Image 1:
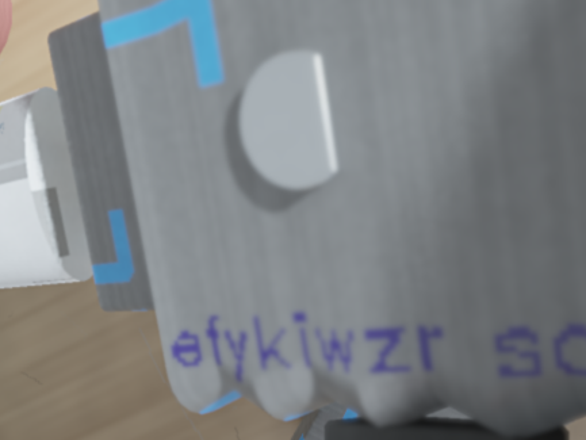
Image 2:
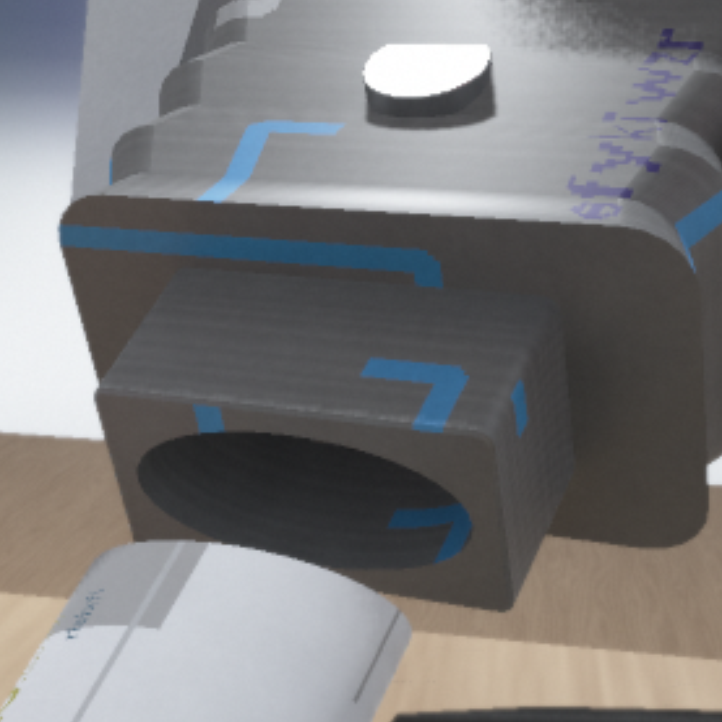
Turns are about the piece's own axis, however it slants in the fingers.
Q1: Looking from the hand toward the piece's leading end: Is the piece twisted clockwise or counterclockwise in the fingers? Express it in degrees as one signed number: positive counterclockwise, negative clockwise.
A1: 15
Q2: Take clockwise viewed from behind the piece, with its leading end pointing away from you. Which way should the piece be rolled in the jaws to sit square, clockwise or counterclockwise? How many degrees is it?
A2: 15° clockwise
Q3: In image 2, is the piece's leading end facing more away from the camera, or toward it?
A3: Toward
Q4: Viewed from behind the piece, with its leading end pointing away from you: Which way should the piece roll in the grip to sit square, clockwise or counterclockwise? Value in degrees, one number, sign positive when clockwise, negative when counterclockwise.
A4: 15
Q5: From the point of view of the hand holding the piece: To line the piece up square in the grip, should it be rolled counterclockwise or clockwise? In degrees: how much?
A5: 15° clockwise
